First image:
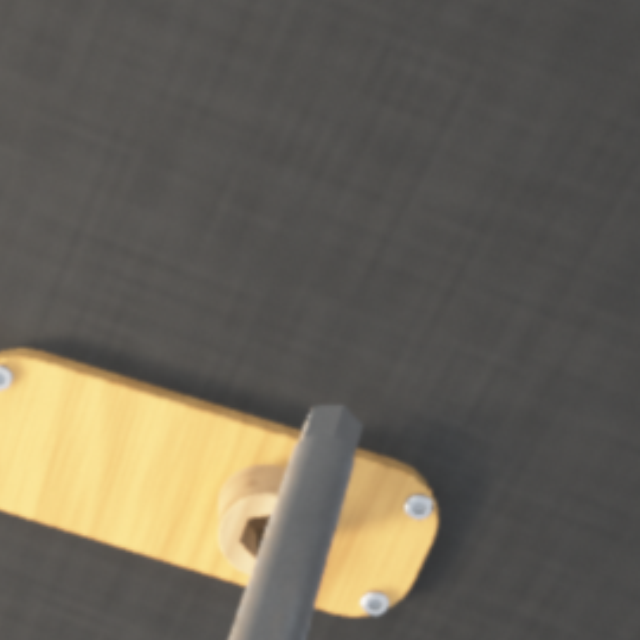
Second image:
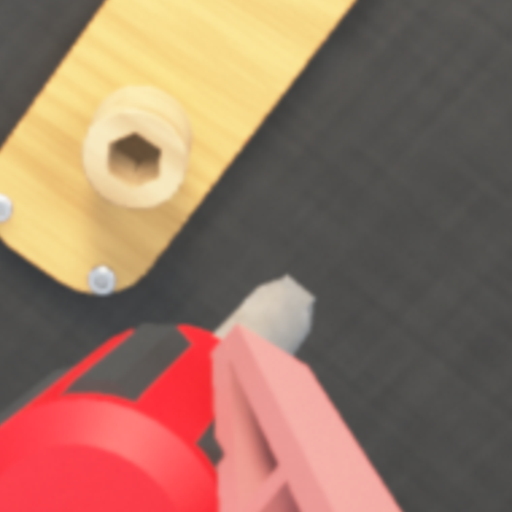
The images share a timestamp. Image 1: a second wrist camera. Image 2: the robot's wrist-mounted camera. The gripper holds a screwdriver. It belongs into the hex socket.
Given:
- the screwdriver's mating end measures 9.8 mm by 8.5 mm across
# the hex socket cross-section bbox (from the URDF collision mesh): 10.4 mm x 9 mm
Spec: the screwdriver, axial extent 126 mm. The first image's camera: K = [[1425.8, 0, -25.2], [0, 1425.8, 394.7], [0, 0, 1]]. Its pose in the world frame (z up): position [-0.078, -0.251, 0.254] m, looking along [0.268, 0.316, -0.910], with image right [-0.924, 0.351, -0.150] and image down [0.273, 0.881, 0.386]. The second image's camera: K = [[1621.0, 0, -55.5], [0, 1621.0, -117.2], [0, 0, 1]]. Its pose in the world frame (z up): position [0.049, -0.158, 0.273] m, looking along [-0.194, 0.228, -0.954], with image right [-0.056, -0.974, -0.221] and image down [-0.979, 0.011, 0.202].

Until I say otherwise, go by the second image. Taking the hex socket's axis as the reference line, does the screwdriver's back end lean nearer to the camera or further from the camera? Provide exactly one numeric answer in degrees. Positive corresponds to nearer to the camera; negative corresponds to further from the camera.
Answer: 15
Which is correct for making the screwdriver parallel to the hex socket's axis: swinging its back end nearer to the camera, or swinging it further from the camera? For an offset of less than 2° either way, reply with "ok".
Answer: Further
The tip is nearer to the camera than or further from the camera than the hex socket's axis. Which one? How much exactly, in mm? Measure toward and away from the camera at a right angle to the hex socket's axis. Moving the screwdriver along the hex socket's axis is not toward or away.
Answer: Further, 13 mm
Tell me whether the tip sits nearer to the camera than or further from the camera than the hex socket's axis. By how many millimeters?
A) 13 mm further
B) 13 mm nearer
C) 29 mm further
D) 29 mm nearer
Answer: A
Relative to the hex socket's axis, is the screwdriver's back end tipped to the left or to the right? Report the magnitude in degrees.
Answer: Left, 9°
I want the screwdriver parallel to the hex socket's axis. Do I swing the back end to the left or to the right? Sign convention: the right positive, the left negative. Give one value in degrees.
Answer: 9
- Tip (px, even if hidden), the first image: (333, 424)
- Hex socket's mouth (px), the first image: (266, 537)
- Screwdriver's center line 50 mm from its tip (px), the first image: (271, 625)
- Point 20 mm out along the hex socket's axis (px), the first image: (270, 593)
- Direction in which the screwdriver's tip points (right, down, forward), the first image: [0.36, -0.54, 0.76]
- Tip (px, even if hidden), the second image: (285, 307)
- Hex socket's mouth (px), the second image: (133, 160)
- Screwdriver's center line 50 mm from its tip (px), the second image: (232, 372)
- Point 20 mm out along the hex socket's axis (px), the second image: (119, 207)
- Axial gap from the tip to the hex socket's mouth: 14 mm
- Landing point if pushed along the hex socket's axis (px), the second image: (286, 268)
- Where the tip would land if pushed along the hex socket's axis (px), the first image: (327, 391)
